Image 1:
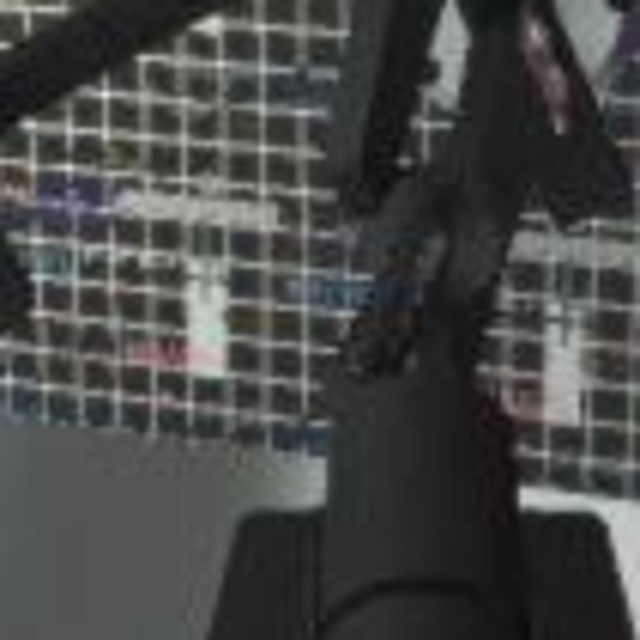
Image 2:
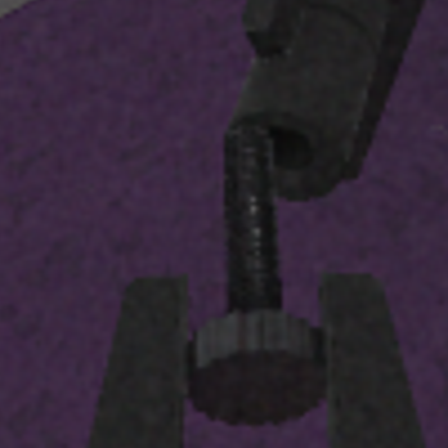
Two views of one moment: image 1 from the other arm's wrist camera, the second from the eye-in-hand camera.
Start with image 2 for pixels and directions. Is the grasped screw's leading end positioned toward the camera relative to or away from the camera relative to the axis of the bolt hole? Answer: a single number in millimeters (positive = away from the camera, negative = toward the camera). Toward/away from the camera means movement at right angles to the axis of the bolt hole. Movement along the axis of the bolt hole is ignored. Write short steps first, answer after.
Image 2: tip at x=248, y=141, bolt hole at x=283, y=156
Image 1: tip at x=354, y=396, bolt hole at x=422, y=438
Let g be the gap along the axis, d the offset away from image 2's camera, and s the offset to the right in image 2
s ≈ -4.6 mm
In image 2 it looks -0.2 mm out along the axis: 0.72 g + 0.7 d + 0.01 s = -0.2
In image 1 it looks -5.6 mm across the axis (right is positive): 0.78 d + 0.63 s = -5.6
Solving: g = 3.2 mm, d = -3.5 mm
Final answer: -3.5
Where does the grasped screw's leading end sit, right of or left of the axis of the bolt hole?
Left
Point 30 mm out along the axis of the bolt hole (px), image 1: x=422, y=200
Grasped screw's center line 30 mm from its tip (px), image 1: x=432, y=228
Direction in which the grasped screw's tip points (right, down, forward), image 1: [-0.22, 0.30, -0.93]
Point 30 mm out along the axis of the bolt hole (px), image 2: x=214, y=362
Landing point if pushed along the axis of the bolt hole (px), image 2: x=254, y=123
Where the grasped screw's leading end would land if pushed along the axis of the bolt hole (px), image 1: x=352, y=426
